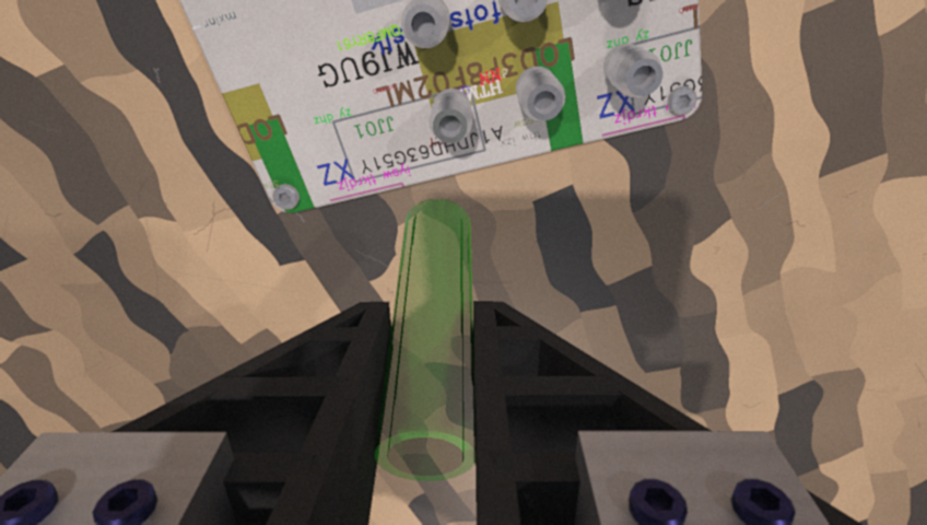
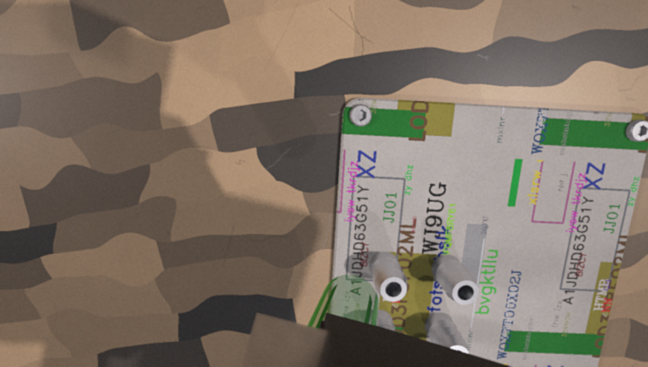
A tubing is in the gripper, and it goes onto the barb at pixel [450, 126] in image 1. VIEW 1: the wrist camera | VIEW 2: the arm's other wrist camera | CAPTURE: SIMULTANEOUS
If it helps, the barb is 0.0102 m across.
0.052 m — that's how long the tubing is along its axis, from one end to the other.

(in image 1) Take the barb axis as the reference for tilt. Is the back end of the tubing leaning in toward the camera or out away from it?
away

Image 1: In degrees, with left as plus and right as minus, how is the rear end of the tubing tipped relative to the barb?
-2°

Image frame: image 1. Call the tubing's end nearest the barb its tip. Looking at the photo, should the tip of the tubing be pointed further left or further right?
It should be pointed further right.

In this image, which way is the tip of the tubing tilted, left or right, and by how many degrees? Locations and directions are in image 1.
Left, 2 degrees

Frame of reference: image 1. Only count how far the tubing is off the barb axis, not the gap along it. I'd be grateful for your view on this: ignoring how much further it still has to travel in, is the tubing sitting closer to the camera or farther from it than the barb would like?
farther

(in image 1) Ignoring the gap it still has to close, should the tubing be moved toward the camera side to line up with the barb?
Yes
